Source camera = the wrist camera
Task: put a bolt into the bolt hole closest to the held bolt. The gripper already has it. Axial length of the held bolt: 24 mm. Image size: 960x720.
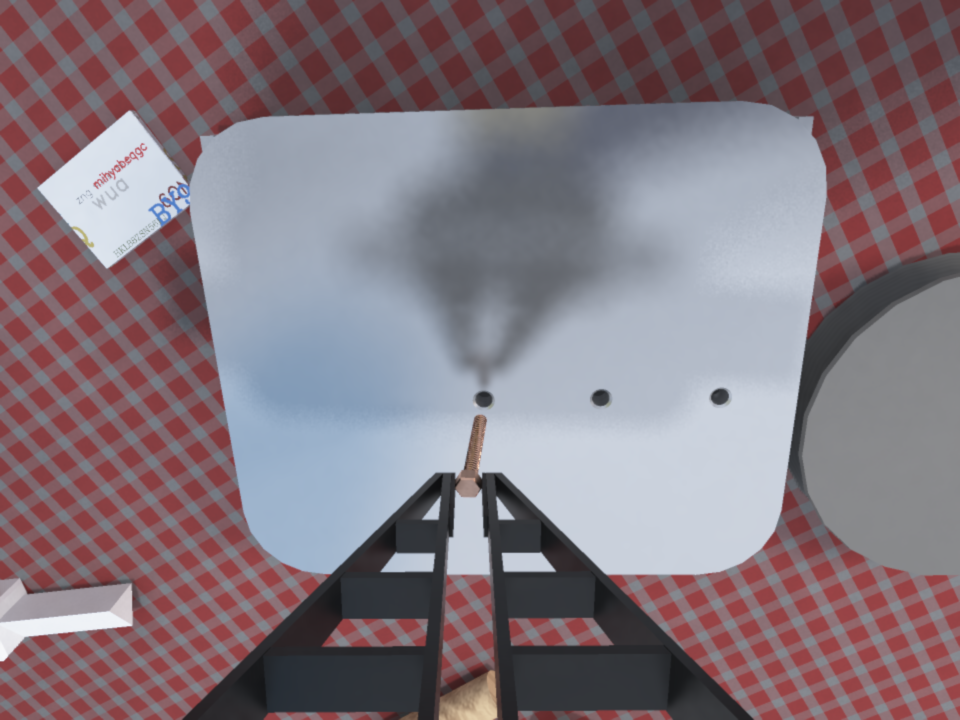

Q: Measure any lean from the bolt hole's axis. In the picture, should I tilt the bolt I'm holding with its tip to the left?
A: Yes
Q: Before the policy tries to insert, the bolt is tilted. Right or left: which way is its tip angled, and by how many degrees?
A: Right, 2.8 degrees
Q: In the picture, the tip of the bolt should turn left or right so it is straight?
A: left
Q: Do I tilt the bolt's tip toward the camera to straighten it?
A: No.
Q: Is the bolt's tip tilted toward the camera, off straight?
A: Yes.
